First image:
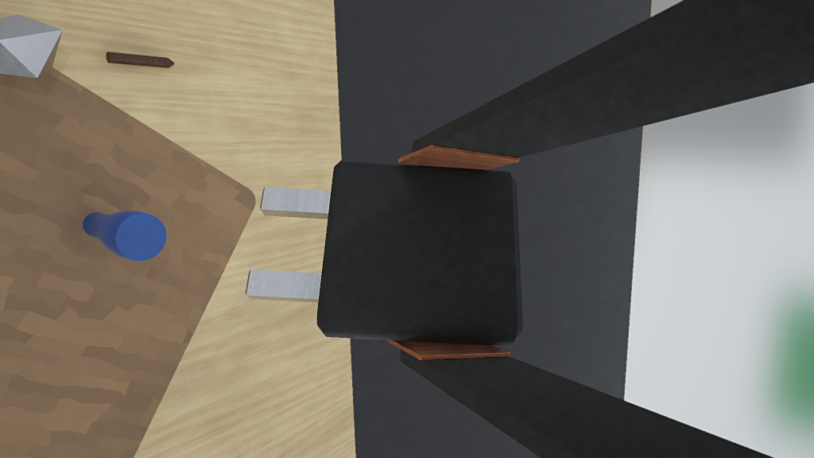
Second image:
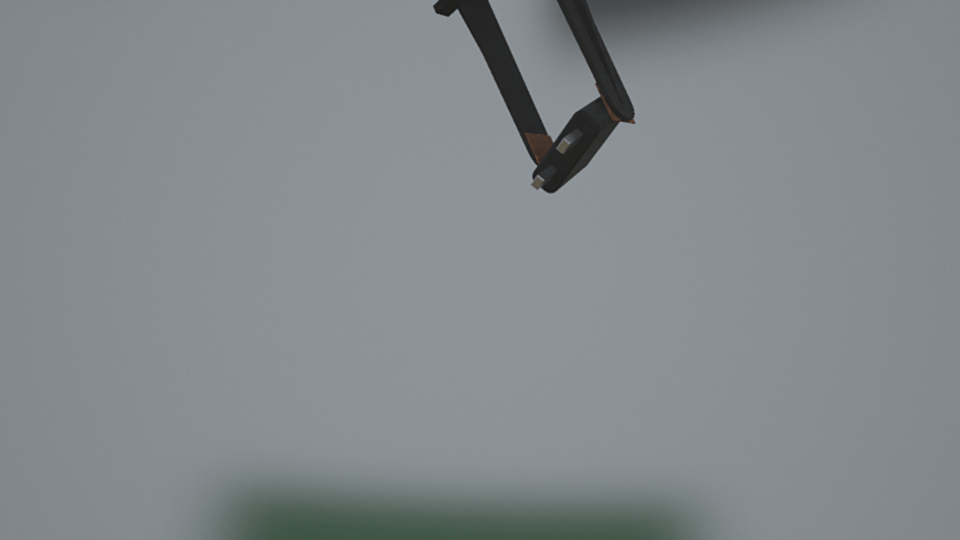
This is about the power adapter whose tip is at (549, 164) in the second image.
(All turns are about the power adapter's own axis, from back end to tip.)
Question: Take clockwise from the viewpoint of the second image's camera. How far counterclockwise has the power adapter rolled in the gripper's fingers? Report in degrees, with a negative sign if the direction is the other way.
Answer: 19

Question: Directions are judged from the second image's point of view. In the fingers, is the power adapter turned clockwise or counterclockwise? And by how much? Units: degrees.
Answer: counterclockwise, 19°

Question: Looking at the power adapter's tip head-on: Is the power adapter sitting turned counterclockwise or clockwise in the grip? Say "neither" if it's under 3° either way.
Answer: counterclockwise

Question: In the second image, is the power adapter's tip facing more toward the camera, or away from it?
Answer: toward
